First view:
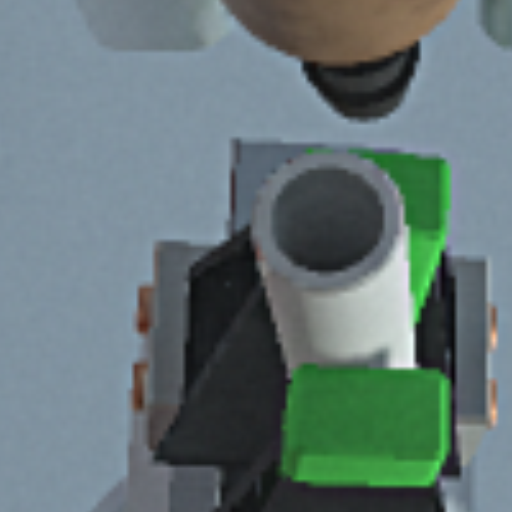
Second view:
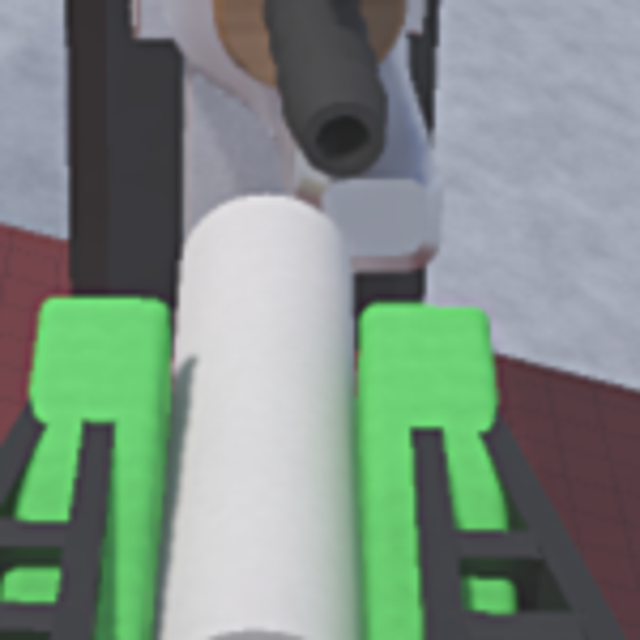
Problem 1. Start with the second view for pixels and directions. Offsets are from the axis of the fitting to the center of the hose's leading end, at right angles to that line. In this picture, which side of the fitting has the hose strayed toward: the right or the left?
It has strayed toward the left.
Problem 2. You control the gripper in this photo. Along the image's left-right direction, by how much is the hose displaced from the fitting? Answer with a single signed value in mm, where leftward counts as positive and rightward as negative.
+5.7 mm
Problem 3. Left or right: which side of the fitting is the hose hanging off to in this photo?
left
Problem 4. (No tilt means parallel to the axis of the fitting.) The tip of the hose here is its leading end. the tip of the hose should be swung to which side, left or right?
left
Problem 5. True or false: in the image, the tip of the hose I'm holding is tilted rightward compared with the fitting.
True
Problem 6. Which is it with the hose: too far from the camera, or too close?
Too far from the camera, 1.5 mm.
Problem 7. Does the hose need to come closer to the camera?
Yes.
